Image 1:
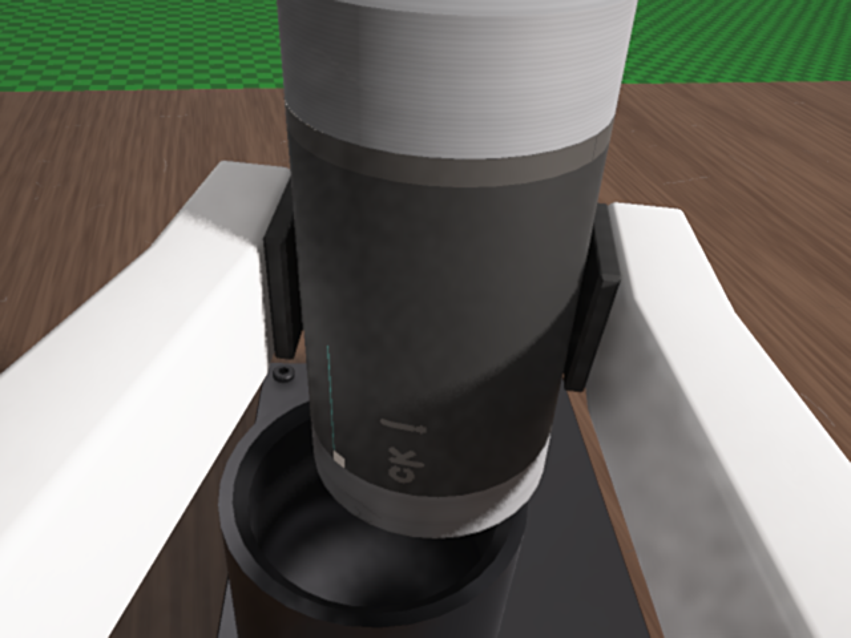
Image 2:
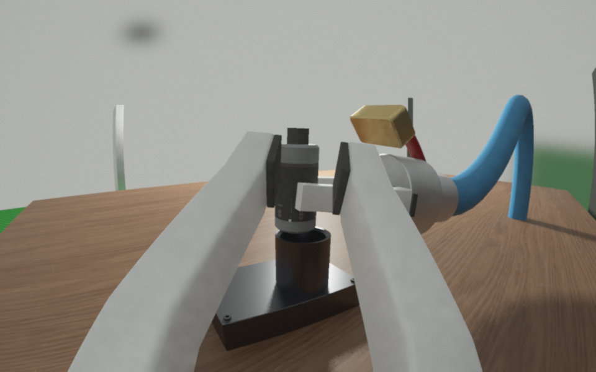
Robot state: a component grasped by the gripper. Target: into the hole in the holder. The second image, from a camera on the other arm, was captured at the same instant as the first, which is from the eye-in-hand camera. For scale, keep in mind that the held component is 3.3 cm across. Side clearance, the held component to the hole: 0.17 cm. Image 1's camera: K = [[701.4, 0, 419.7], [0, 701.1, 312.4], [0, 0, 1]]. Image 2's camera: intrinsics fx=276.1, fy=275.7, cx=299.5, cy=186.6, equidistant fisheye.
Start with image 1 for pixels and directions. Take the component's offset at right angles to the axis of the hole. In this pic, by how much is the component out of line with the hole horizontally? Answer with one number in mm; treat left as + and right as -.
-7.3 mm

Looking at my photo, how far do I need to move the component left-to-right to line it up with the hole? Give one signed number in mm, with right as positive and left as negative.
-7.3 mm

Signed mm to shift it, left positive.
7.3 mm

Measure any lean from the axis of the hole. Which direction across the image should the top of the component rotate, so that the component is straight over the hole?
Right

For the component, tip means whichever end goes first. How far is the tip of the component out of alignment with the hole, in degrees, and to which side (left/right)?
2 degrees, right

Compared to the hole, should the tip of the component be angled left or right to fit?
Left.

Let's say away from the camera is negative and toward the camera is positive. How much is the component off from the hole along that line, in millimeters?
-3.6 mm

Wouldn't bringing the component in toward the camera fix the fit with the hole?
Yes
